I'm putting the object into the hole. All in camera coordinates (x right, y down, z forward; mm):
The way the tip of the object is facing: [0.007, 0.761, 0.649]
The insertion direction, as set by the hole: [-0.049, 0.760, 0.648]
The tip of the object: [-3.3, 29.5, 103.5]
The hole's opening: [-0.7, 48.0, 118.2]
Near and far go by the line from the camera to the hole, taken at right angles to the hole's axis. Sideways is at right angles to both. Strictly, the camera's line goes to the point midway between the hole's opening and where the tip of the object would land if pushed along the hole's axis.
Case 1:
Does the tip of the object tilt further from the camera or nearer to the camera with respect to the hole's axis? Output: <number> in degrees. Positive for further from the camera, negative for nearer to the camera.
0

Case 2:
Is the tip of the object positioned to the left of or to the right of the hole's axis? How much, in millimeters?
3.8 mm left

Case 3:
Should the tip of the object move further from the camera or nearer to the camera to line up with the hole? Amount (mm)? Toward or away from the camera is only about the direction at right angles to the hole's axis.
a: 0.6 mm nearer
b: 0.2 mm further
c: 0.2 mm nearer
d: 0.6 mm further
a

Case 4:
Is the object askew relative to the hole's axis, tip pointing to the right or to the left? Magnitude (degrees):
3 degrees right
